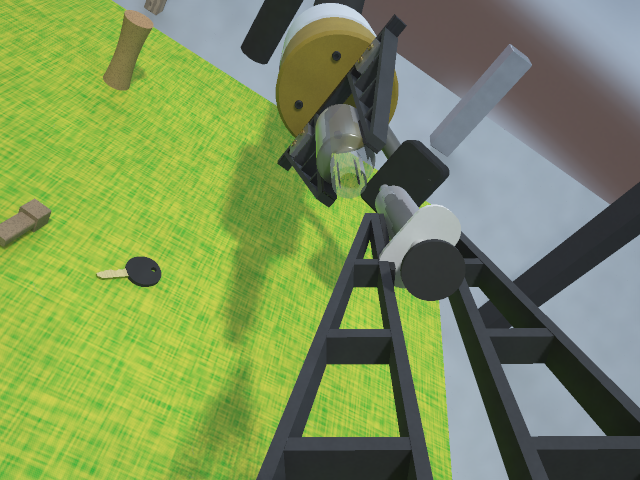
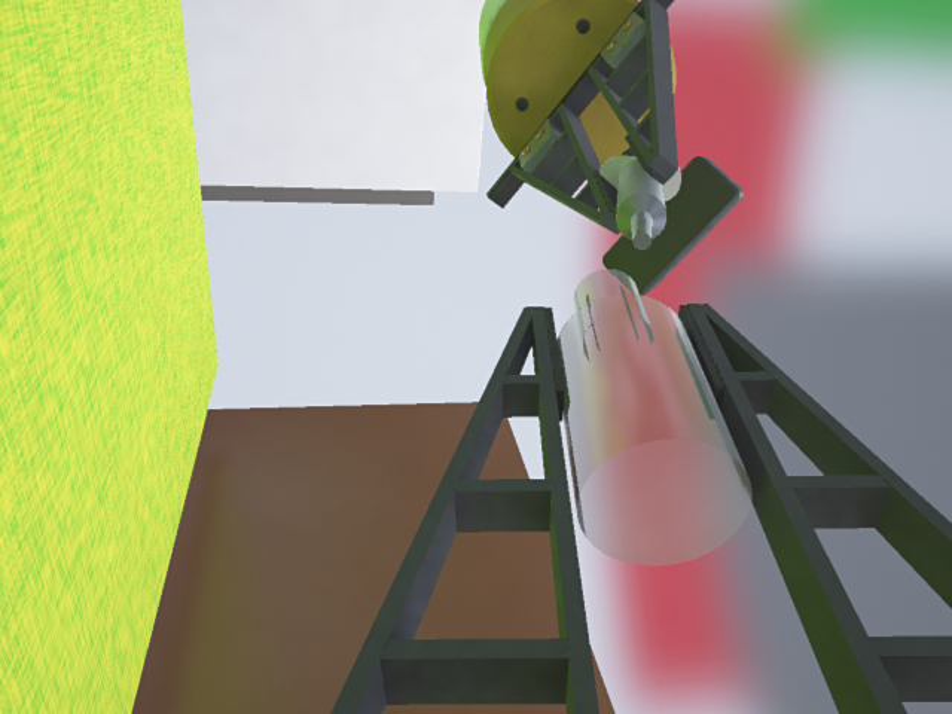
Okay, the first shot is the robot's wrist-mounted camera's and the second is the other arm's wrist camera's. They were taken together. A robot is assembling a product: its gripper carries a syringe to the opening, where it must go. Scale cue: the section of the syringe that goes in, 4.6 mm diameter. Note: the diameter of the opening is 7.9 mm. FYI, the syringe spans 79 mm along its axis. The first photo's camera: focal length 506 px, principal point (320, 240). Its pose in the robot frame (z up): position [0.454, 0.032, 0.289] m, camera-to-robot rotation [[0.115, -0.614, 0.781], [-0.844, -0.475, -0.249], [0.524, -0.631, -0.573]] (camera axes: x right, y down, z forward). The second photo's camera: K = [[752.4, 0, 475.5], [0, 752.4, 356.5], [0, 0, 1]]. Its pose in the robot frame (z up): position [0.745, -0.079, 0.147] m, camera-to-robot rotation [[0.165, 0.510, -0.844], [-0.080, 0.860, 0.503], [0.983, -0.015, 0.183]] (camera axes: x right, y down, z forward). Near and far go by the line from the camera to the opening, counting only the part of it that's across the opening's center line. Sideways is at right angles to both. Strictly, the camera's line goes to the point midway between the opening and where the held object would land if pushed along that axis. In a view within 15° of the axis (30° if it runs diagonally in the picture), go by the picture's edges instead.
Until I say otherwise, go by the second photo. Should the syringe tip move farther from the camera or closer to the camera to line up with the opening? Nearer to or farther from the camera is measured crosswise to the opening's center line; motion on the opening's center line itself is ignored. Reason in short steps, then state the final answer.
Tip at (642, 241), opening at (605, 297)
Gap along the axis ≈ 5.8 mm
Pushed straight in, it lands at (647, 253)
Its miss has a component of 27.6 px closer to the camera
Scale that way ≈ 4.37 px/mm
Offset = 27.6 / 4.37 = 6.3 mm
=> farther
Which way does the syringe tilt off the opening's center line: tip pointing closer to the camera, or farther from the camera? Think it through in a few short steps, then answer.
Tip at (642, 241)
50 mm back along its center line: (639, 189)
If it were straight, that would be at (608, 161)
The difference has a component of 35.7 px farther from the camera
At about 3.6 px/mm, that's 35.7 / 3.6 = 9.9 mm
Its rear end leans asin(9.9 / 50) = 11° that way, so its tip points closer to the camera
=> closer
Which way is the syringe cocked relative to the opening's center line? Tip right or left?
left
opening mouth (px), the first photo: (349, 182)
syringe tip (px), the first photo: (384, 189)
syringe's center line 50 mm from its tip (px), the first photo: (409, 230)
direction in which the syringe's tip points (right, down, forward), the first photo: [-0.01, -0.31, 0.95]
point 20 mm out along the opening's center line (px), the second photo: (593, 255)
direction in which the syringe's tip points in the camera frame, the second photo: [-0.18, 0.41, -0.89]
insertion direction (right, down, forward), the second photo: [-0.01, 0.54, -0.84]
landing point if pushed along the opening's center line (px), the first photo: (382, 182)
